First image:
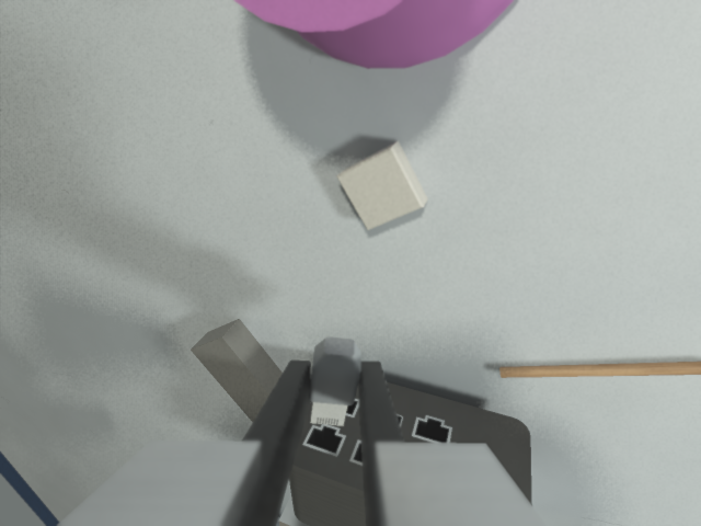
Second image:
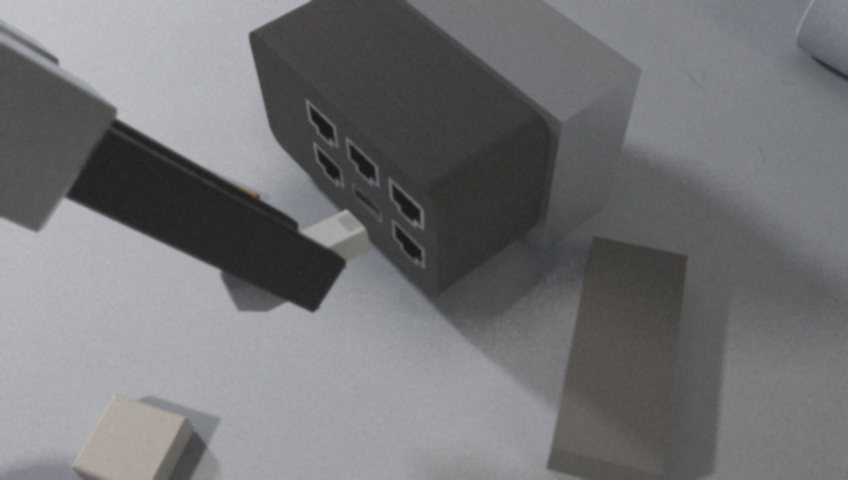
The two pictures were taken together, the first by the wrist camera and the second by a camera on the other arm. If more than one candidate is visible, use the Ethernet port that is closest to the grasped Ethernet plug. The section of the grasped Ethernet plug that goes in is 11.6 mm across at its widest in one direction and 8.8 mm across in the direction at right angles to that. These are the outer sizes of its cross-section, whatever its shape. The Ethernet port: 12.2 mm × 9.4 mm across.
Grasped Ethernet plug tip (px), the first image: (327, 416)
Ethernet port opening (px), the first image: (324, 440)
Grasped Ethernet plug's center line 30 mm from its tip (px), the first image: (337, 360)
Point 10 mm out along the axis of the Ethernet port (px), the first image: (323, 423)
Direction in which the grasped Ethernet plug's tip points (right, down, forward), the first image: [-0.14, 0.82, 0.56]
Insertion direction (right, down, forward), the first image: [0.00, 0.85, 0.52]
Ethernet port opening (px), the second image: (406, 204)
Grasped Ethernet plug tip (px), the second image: (359, 229)
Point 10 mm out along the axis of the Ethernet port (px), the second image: (376, 223)
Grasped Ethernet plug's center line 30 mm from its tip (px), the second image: (252, 280)
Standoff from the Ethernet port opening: 14.2 mm
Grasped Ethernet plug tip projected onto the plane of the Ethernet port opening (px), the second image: (402, 201)
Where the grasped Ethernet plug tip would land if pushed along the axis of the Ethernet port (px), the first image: (328, 441)
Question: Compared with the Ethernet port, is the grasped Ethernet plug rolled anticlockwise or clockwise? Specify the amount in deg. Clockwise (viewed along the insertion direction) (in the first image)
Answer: Anticlockwise, 20 degrees
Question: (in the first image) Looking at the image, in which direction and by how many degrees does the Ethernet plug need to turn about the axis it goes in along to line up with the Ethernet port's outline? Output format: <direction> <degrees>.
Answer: clockwise 20
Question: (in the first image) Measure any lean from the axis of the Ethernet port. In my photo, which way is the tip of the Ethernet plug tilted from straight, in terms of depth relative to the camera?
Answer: Away from the camera
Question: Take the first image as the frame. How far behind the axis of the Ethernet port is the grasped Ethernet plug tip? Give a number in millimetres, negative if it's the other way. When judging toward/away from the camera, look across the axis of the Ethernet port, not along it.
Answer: -0.5
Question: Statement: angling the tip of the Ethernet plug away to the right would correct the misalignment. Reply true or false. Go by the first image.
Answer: true
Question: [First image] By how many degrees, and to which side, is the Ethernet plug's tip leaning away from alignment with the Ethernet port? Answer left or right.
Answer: 8 degrees, left
